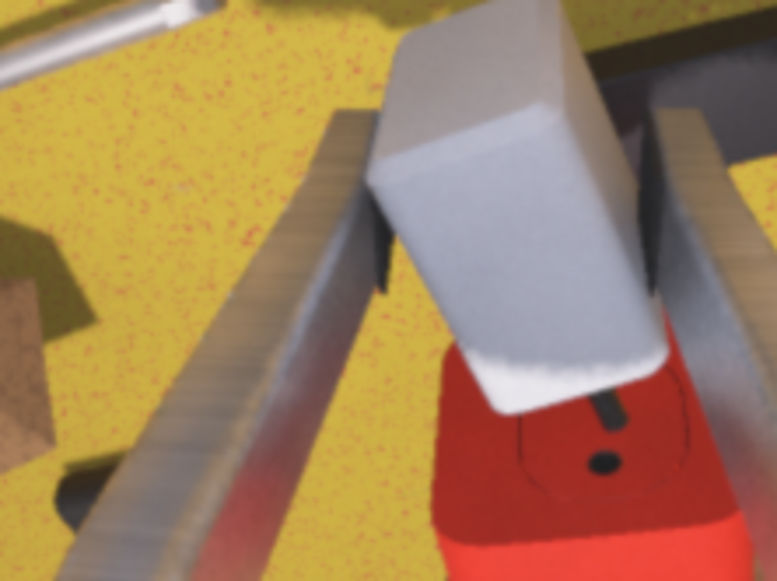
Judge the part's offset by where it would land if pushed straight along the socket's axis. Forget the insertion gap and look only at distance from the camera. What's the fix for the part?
Move it away from the camera.
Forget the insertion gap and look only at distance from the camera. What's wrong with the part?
Too close to the camera.
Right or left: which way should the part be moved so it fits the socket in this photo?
left
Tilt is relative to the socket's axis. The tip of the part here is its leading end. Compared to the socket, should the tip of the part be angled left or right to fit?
Left.
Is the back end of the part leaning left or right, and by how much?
Left, 14°
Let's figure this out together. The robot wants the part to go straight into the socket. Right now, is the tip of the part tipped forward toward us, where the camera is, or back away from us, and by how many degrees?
Forward toward us, 2 degrees.
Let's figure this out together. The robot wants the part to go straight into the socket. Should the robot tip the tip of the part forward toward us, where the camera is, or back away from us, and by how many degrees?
Back away from us, 2 degrees.
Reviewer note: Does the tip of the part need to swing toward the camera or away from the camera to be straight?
The tip needs to swing 2° away from the camera.
